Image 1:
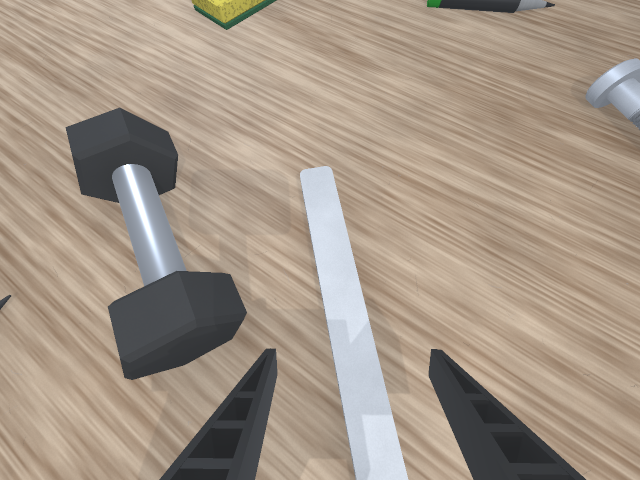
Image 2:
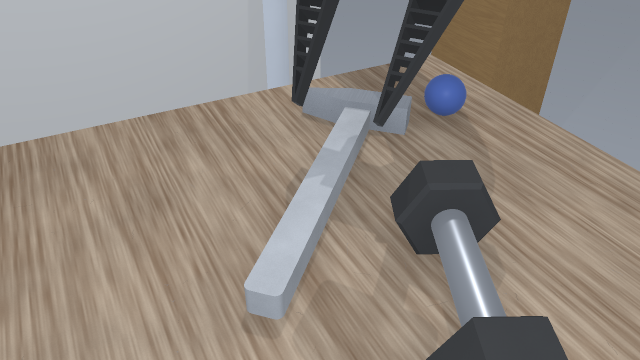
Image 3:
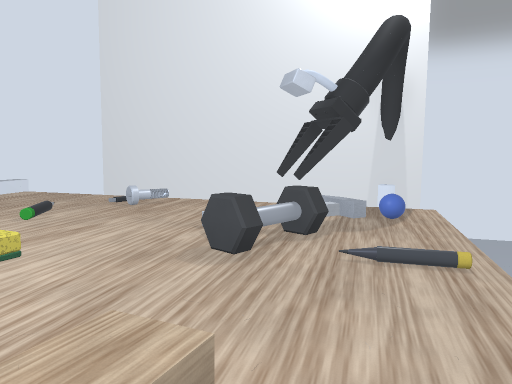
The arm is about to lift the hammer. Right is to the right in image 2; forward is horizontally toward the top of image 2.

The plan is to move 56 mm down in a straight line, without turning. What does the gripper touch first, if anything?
Nothing
